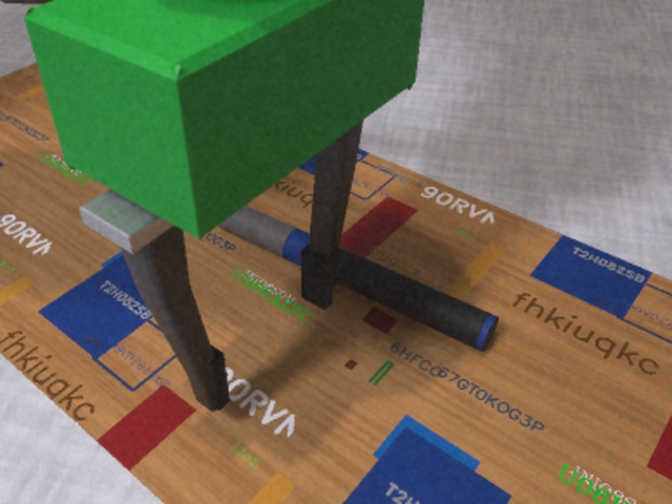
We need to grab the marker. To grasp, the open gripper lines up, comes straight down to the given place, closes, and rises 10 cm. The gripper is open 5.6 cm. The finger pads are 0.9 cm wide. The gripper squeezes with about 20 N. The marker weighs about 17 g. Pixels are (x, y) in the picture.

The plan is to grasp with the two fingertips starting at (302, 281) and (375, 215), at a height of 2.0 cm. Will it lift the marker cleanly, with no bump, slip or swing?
No.
